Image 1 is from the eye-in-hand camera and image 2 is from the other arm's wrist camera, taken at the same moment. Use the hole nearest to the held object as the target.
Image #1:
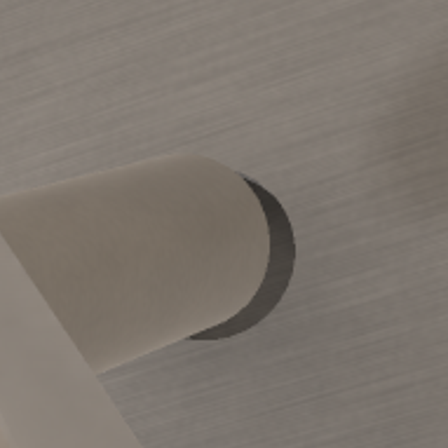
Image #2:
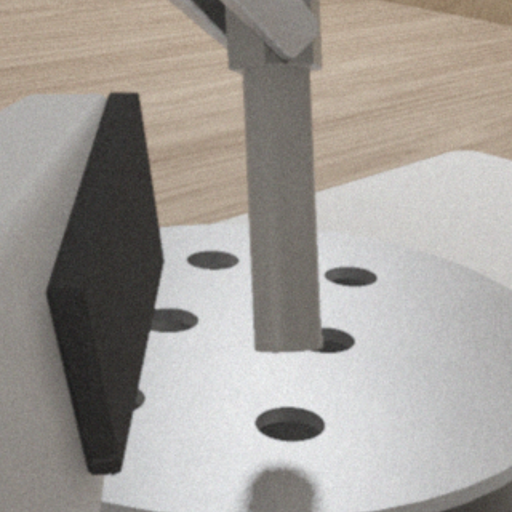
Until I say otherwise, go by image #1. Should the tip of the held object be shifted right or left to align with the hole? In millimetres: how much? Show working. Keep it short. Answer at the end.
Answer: Leading end at (184, 242), hole at (205, 253)
Gap along the axis ≈ 19.4 mm
Pushed straight in, it lands at (213, 265)
Its miss has a component of 7.7 px right
Scale that way ≈ 10.58 px/mm
Offset = 7.7 / 10.58 = 0.7 mm
Answer: left, 0.7 mm
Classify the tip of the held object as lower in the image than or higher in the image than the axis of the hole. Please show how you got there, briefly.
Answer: Leading end at (184, 242), hole at (205, 253)
Gap along the axis ≈ 19.4 mm
Pushed straight in, it lands at (213, 265)
Its miss has a component of 12.0 px down in the image
Scale that way ≈ 10.37 px/mm
Offset = 12.0 / 10.37 = 1.2 mm
Answer: lower
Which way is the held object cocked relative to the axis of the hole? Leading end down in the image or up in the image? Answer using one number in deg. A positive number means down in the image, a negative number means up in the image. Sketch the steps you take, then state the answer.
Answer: Leading end at (184, 242)
20 mm back along its center line: (88, 273)
If it were straight, that would be at (147, 213)
The difference has a component of 55.8 px down in the image
At about 12.37 px/mm, that's 55.8 / 12.37 = 4.5 mm
Its tail end leans asin(4.5 / 20) = 13° that way, so its leading end points up in the image
Answer: -13
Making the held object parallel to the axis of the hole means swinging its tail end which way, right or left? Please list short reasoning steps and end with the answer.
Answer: Leading end at (184, 242)
20 mm back along its center line: (88, 273)
If it were straight, that would be at (147, 213)
The difference has a component of 62.0 px left
At about 12.46 px/mm, that's 62.0 / 12.46 = 5.0 mm
Its tail end leans asin(5.0 / 20) = 14° that way, so its leading end points right
Answer: right
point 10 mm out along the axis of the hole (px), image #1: (190, 241)
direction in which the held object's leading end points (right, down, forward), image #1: [0.56, -0.19, 0.81]
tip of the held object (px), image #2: (288, 348)
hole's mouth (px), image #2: (290, 423)
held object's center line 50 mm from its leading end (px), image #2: (278, 130)
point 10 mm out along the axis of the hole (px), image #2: (292, 385)
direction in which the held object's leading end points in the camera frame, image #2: [0.04, 1.00, -0.01]
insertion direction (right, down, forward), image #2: [-0.06, 0.95, 0.31]
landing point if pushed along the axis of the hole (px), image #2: (284, 423)
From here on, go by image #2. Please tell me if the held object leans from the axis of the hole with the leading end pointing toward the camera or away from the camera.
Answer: toward
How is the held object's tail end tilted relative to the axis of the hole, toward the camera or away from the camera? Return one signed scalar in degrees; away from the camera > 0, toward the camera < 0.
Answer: 19
